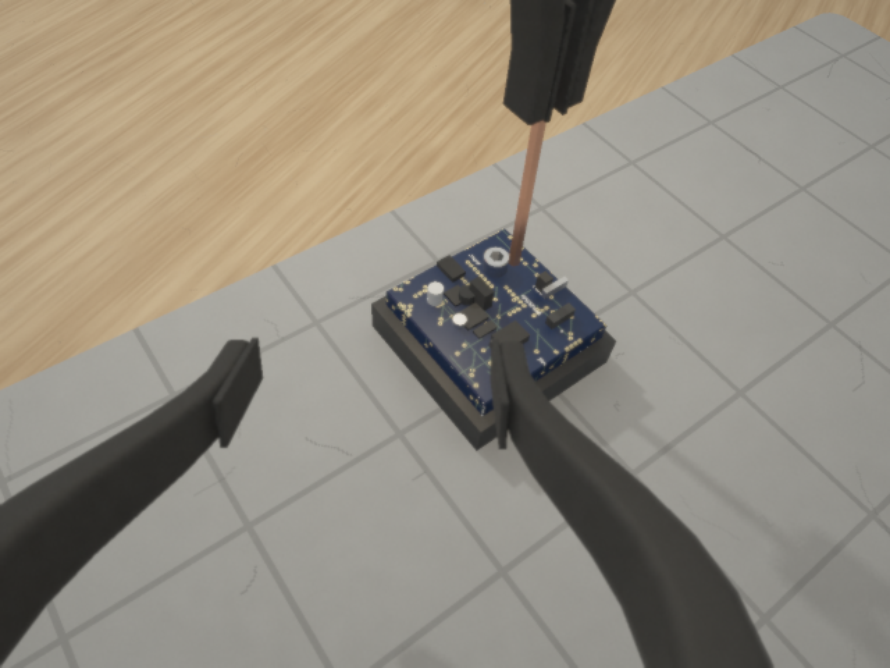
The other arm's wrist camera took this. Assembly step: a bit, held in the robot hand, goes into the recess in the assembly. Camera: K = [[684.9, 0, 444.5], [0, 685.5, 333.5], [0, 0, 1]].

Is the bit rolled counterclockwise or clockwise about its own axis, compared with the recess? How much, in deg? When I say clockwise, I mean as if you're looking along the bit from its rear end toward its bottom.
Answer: Can't tell exactly from this view: probably between 11° clockwise and 24° counterclockwise. I'd look again from closer, or from another side.
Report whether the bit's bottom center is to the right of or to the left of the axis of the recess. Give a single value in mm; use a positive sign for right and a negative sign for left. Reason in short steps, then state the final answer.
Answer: Bottom at (513, 262), recess at (496, 256)
Gap along the axis ≈ 3.8 mm
Pushed straight in, it lands at (512, 269)
Its miss has a component of 17.7 px right
Scale that way ≈ 2.81 px/mm
Offset = 17.7 / 2.81 = 6.3 mm
Answer: +6.3
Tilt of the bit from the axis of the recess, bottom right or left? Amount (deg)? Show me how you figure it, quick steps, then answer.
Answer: Bottom at (513, 262)
50 mm back along its center line: (534, 144)
If it were straight, that would be at (538, 148)
The difference has a component of 4.1 px left
At about 3.45 px/mm, that's 4.1 / 3.45 = 1.2 mm
Its rear end leans asin(1.2 / 50) = 1° that way, so its bottom points right
Answer: right, 1°
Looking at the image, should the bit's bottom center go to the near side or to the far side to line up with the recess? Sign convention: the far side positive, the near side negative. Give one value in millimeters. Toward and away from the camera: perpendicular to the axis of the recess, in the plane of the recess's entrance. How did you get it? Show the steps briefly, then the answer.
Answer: Bottom at (513, 262), recess at (496, 256)
Gap along the axis ≈ 3.8 mm
Pushed straight in, it lands at (512, 269)
Its miss has a component of 10.3 px to the near side
Scale that way ≈ 2.1 px/mm
Offset = 10.3 / 2.1 = 4.9 mm
Answer: +4.9
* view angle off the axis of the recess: 42°
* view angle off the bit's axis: 44°
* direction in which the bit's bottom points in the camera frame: [-0.04, 0.60, 0.80]
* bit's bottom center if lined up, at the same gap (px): (498, 248)
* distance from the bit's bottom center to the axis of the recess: 8.0 mm
